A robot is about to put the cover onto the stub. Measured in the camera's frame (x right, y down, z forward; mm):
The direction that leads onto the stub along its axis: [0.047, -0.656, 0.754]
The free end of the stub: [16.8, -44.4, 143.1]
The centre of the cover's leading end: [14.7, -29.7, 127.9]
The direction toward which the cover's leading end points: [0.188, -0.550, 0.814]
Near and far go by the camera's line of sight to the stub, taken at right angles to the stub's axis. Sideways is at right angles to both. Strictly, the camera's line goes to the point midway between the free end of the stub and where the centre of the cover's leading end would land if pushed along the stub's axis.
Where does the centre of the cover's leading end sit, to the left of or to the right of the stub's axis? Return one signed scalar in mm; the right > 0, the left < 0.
-1.3

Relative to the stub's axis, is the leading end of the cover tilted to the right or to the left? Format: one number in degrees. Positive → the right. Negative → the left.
7.0

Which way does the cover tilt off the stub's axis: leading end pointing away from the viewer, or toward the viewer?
away

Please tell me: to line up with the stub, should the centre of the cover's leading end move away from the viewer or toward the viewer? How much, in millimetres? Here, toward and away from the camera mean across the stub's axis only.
toward, 0.9 mm
